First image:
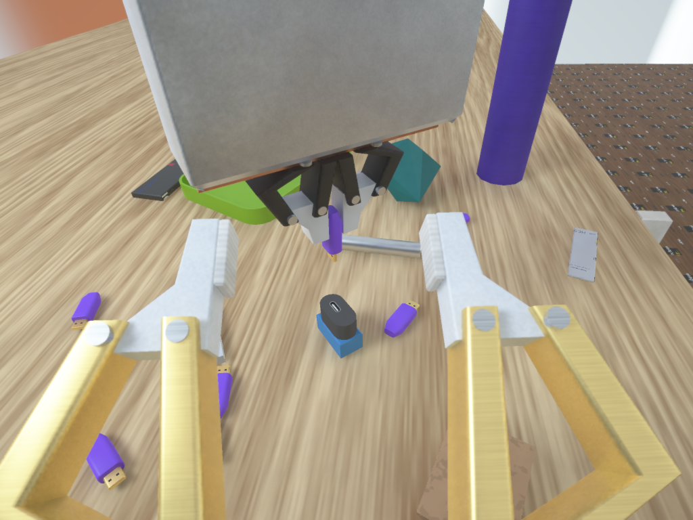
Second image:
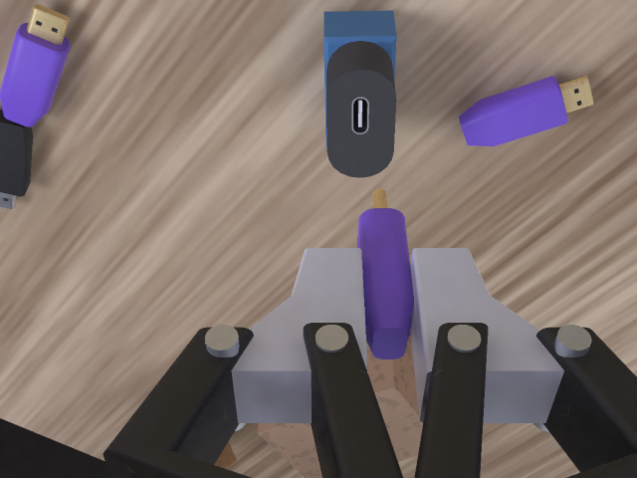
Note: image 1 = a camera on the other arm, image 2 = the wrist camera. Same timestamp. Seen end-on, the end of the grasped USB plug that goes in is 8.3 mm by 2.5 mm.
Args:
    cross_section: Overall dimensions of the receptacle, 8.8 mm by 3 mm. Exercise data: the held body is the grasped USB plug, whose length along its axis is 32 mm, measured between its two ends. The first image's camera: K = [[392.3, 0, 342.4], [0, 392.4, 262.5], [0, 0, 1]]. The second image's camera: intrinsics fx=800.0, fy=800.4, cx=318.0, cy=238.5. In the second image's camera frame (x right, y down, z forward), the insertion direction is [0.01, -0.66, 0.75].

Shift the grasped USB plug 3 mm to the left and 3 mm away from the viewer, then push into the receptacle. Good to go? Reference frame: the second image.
Not yet. Swing the grasped USB plug's tail end 3 degrees toward the viewer, pivoting on its leading end. Then make that move, and guide it straight in.
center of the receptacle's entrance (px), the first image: [335, 306]
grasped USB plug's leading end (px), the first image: [332, 257]
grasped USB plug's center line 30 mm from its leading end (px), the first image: [331, 212]
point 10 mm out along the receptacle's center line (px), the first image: [334, 294]
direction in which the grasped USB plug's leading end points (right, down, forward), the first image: [0.00, 0.74, 0.67]
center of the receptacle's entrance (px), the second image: [360, 115]
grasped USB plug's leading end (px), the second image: [378, 205]
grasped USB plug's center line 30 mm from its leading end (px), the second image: [388, 334]
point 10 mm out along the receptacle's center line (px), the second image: [361, 142]
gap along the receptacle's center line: 35 mm
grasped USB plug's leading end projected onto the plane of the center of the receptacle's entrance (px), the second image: [371, 102]
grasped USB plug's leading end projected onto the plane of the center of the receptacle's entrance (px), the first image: [335, 301]
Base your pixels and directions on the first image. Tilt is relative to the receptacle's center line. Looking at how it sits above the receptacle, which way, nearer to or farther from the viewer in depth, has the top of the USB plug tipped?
Toward the viewer
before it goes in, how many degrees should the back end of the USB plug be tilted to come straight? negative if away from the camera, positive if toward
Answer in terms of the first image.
-2°
